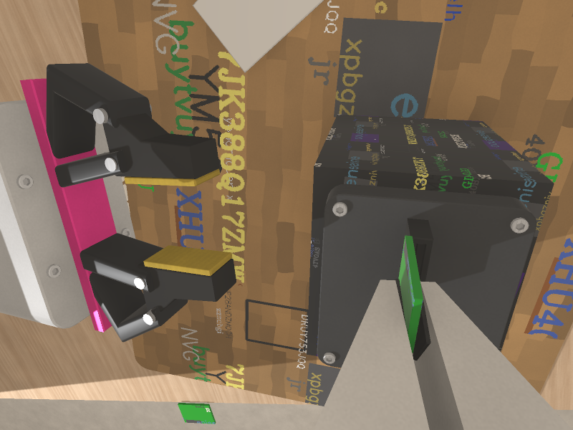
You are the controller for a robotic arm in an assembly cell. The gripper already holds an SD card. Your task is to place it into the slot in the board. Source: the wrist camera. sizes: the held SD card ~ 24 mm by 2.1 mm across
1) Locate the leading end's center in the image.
(403, 269)

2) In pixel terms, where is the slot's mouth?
(415, 277)

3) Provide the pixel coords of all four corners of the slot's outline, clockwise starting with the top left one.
(416, 244), (425, 245), (413, 308), (406, 307)

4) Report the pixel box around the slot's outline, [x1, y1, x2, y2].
[406, 244, 425, 308]

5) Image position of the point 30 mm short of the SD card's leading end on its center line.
(410, 333)

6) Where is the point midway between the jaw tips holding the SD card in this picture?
(402, 290)

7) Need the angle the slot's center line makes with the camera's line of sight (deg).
34°

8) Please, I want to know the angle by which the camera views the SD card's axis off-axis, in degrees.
32°

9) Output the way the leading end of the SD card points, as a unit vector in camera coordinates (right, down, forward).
[0.20, -0.41, 0.89]

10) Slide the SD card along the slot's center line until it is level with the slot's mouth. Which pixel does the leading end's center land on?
(403, 266)

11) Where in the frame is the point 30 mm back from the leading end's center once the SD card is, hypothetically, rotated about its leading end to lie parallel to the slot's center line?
(410, 334)

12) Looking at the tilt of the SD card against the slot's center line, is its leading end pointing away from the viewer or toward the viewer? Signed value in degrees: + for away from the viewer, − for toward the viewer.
0

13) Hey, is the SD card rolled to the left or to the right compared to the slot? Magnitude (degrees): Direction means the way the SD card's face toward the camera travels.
0°

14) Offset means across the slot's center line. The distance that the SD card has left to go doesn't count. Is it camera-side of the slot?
Yes.

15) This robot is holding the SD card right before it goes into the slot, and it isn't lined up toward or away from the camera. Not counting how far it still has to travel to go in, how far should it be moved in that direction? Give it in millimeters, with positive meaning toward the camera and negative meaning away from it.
-4.7 mm

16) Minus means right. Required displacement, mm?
-3.2 mm

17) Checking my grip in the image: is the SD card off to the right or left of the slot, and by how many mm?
Left, 3.2 mm

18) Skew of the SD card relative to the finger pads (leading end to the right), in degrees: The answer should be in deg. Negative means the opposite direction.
9

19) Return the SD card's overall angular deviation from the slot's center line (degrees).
0°
